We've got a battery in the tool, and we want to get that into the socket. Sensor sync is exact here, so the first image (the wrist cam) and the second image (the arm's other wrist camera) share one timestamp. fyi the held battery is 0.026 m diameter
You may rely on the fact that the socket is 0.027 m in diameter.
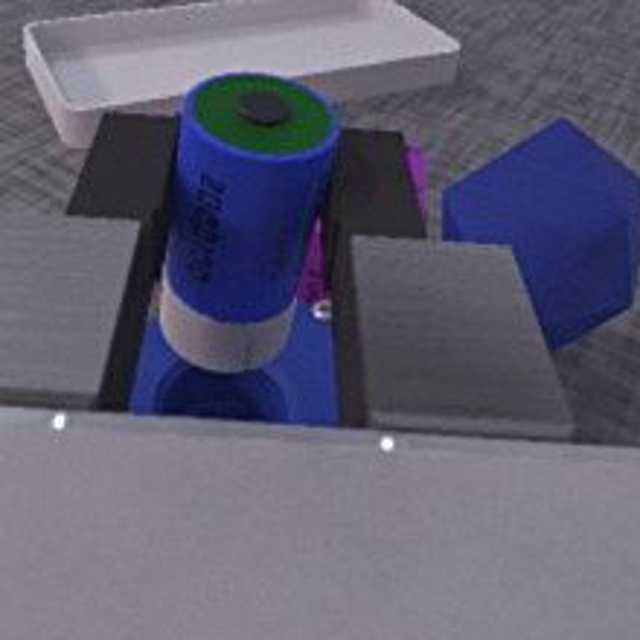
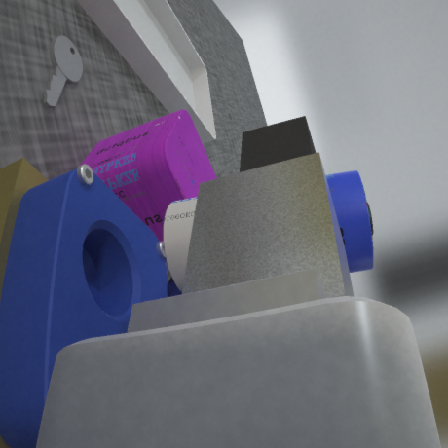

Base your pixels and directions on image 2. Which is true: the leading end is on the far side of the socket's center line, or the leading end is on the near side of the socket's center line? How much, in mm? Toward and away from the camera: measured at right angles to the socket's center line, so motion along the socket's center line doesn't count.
1 mm to the near side
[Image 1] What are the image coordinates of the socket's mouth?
[226, 401]
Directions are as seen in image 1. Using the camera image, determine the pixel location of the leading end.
[224, 319]
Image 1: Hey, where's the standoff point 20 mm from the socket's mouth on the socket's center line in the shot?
[230, 333]
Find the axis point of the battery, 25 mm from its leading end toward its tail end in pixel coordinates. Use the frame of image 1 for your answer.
[242, 225]
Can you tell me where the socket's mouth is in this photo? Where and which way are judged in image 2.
[114, 270]
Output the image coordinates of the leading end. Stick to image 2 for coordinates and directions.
[182, 248]
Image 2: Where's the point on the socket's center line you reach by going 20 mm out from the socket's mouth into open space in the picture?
[172, 254]
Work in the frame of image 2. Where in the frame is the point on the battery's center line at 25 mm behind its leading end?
[270, 234]
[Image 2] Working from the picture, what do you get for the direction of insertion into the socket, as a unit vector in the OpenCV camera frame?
[-0.96, 0.26, 0.11]
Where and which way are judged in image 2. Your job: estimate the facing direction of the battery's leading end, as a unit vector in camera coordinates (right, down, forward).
[-0.98, 0.15, 0.09]
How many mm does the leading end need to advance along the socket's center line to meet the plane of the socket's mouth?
24 mm
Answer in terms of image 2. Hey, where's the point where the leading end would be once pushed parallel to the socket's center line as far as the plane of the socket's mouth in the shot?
[112, 267]
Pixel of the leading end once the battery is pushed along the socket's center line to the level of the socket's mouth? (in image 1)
[220, 400]
